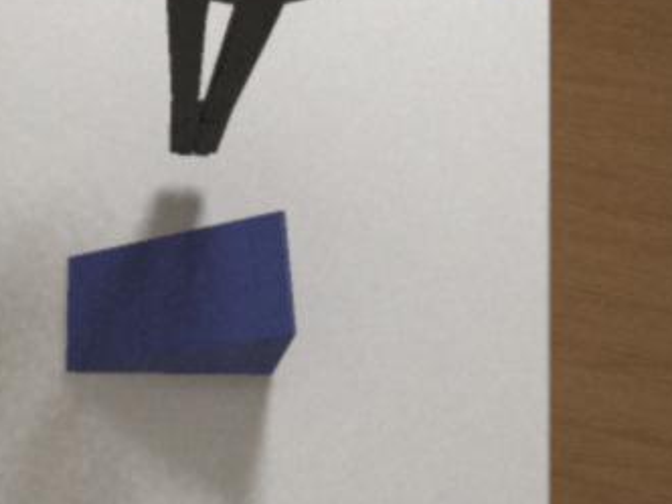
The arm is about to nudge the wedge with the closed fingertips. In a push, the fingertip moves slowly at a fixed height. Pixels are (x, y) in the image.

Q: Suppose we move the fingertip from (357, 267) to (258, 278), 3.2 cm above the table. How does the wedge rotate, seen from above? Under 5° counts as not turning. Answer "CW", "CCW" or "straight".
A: straight
